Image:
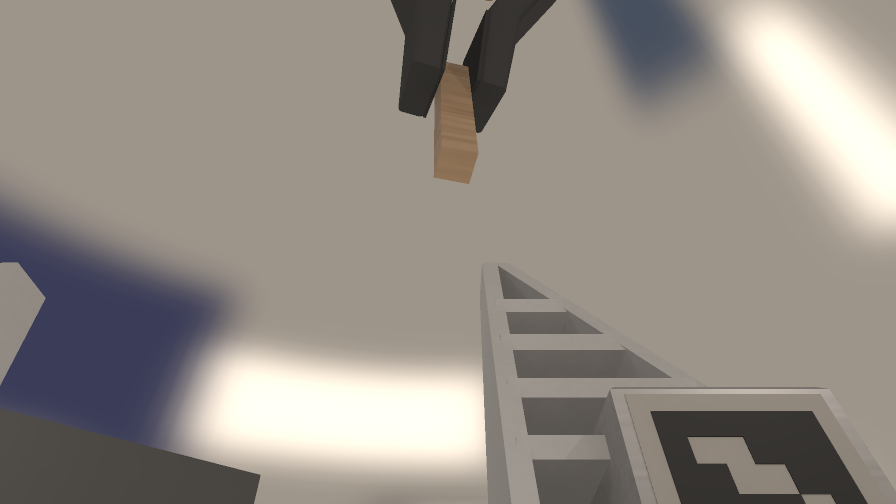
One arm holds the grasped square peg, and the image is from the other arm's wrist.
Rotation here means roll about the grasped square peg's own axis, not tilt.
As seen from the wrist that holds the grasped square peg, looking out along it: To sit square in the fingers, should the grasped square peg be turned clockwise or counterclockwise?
Counterclockwise

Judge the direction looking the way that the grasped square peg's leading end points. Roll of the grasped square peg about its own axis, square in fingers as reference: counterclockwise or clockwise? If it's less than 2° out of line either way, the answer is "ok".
Clockwise

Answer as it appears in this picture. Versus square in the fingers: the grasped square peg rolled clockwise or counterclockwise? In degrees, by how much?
Counterclockwise, 4°
